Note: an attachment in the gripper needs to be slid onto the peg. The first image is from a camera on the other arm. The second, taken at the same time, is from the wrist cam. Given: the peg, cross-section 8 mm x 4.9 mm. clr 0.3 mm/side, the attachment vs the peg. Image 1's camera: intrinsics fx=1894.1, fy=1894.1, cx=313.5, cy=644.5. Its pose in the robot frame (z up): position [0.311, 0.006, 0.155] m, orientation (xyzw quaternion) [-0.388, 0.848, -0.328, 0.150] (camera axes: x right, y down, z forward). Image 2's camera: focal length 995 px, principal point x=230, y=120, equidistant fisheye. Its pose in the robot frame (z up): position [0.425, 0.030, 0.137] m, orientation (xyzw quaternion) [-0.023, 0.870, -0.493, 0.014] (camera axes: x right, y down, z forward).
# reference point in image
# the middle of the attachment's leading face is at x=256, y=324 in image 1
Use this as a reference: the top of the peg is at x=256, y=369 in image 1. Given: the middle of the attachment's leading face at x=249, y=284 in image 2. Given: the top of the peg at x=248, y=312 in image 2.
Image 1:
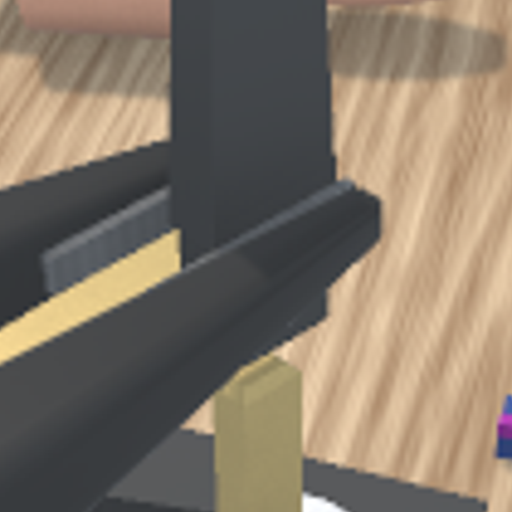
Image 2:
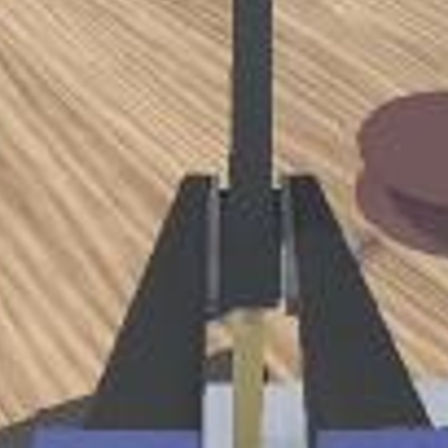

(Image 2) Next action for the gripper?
It's lined up and straight, so slide it straight on.
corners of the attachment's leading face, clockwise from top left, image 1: x=180, y=330, x=270, y=278, x=331, y=318, x=242, y=372
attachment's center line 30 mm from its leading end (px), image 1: x=249, y=49
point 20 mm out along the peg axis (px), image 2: x=249, y=210
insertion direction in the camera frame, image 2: [0.00, 0.86, 0.51]
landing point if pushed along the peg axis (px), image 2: x=249, y=311
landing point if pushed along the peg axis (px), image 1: x=257, y=369
